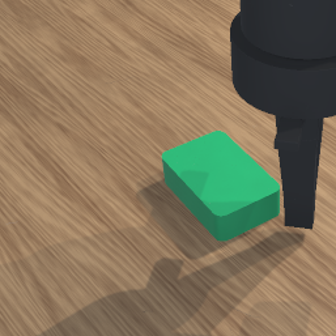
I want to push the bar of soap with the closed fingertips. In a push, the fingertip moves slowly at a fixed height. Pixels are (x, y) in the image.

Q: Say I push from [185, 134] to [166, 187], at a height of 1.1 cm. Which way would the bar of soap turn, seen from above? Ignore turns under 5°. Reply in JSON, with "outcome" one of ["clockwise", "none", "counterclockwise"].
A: {"outcome": "counterclockwise"}
